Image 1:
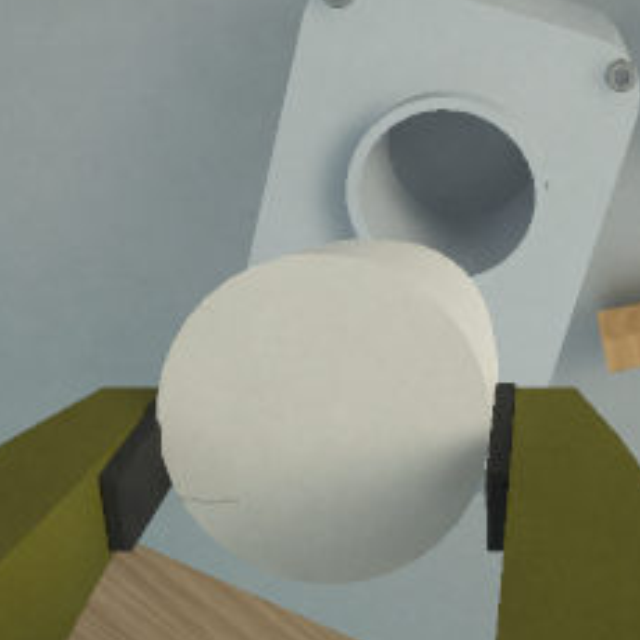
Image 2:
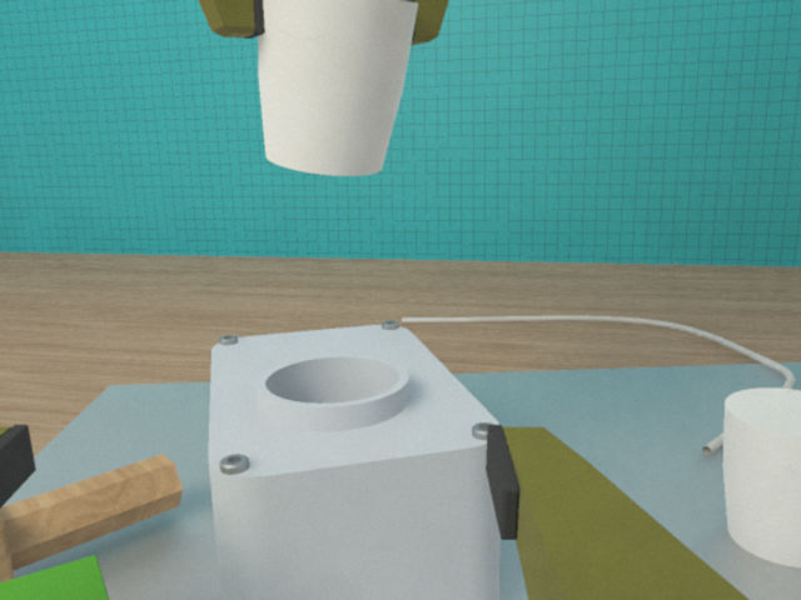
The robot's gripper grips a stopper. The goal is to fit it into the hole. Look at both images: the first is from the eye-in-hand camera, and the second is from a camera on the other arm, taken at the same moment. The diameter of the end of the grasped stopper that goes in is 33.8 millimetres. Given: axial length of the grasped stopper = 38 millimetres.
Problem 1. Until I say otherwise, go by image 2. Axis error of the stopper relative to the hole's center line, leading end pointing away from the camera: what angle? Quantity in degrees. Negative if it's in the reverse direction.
+10
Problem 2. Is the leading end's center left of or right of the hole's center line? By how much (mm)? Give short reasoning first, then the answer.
Leading end at (324, 161), hole at (333, 378)
Gap along the axis ≈ 54.5 mm
Pushed straight in, it lands at (335, 371)
Its miss has a component of 2.3 px right
Scale that way ≈ 3.87 px/mm
Offset = 2.3 / 3.87 = 0.6 mm
Answer: Right, 0.6 mm
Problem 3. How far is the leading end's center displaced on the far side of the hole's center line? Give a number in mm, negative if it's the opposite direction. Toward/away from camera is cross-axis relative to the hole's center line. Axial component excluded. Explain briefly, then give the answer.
Image 2: leading end at (324, 161), hole at (333, 378)
Image 1: leading end at (394, 339), hole at (446, 196)
Let g be the gap along the axis, d the offset away from image 2's camera, and s the offset to the right in image 2
s ≈ 0.6 mm
In image 2 it looks 52.9 mm out along the axis: 0.94 g + 0.34 d = 52.9
In image 1 it looks 21.6 mm out along the axis: 0.31 g + 0.94 d - 0.1 s = 21.6
Solving: g = 54.4 mm, d = 5.1 mm
Answer: +5.1
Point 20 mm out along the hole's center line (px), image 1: (436, 231)
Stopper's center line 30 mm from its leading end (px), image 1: (341, 399)
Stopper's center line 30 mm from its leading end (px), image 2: (335, 31)
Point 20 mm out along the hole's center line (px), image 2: (329, 302)
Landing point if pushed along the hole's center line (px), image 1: (434, 217)
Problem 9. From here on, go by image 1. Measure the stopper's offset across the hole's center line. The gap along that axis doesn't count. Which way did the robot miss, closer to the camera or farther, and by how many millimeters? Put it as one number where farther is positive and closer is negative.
+4.7 mm
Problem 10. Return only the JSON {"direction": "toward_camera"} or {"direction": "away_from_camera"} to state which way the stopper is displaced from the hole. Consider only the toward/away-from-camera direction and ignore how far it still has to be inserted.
{"direction": "away_from_camera"}
